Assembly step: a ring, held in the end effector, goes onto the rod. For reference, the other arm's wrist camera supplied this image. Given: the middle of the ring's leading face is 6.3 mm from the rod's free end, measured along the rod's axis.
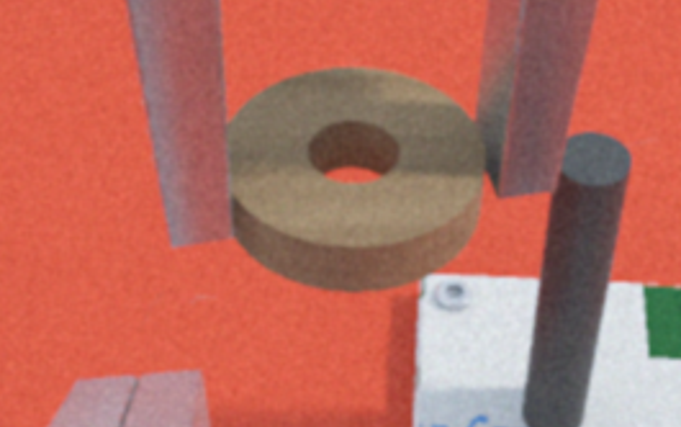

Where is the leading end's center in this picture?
[352, 199]

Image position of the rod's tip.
[593, 158]

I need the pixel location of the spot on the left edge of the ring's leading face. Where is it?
[224, 187]

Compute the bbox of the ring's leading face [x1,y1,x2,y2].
[223, 115, 480, 293]

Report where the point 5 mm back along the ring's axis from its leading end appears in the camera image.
[352, 166]

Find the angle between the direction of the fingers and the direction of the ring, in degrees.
0

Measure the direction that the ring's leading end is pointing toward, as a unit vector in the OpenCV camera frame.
[-0.03, 0.69, 0.72]

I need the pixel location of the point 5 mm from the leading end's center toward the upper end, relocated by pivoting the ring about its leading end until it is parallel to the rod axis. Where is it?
[351, 168]

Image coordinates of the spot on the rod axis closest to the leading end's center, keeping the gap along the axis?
[600, 120]

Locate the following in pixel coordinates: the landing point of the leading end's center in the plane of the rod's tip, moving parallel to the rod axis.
[352, 236]

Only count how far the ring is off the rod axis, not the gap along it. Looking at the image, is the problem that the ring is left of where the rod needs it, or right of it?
It's left of it.

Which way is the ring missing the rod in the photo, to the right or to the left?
It's missing it to the left.

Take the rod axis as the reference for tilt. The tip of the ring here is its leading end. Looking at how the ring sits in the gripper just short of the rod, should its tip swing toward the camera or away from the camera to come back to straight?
Its tip should swing 2° away from the camera.

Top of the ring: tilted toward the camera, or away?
Away

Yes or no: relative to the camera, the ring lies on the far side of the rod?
No

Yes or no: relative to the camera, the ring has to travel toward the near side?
No

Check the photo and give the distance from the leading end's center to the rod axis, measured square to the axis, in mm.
32

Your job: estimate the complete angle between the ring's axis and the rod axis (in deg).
3
